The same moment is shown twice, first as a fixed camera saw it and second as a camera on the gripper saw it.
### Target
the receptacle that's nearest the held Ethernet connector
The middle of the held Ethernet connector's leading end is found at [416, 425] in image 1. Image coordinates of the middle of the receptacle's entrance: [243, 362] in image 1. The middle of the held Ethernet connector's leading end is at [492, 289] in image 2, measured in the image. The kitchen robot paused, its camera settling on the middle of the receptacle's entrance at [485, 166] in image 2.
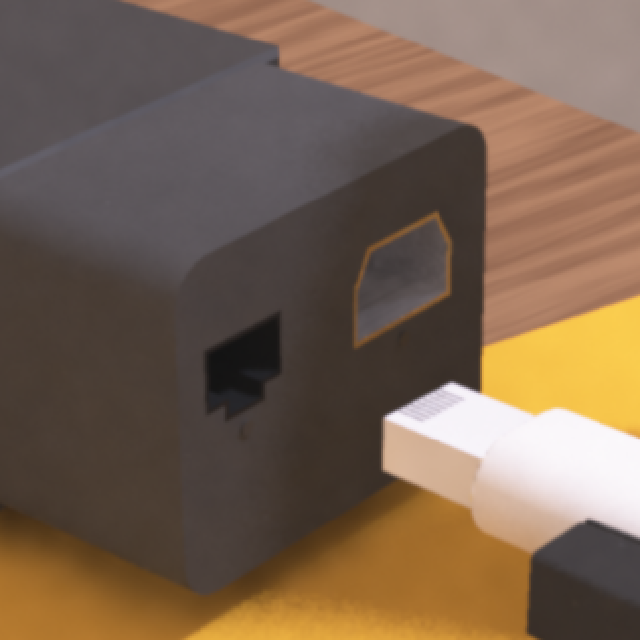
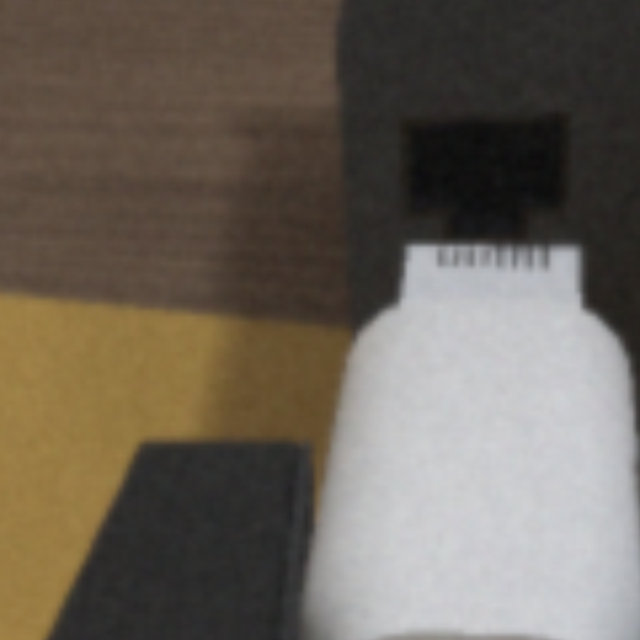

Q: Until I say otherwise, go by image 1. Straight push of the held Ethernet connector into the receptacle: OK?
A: Yes. It's lined up and straight, so slide it straight in.
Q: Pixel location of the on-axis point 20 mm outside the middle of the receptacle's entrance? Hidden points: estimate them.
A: [375, 413]
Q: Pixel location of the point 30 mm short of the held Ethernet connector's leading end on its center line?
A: [632, 515]
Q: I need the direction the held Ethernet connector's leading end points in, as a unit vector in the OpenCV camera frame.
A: [-0.71, -0.34, 0.62]
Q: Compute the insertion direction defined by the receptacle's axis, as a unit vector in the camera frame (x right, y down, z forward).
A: [-0.74, -0.33, 0.59]
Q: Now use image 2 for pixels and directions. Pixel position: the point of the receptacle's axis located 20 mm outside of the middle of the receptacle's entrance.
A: [489, 262]
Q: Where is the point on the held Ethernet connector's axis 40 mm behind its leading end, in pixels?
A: [476, 590]
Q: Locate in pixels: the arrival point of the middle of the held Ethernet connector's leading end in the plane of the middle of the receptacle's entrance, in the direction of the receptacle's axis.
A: [487, 163]
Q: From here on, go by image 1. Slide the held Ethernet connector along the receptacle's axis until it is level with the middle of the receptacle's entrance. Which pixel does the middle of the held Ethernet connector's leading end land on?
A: [244, 359]
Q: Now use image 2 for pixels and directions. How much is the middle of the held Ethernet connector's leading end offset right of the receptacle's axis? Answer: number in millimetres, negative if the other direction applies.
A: 0
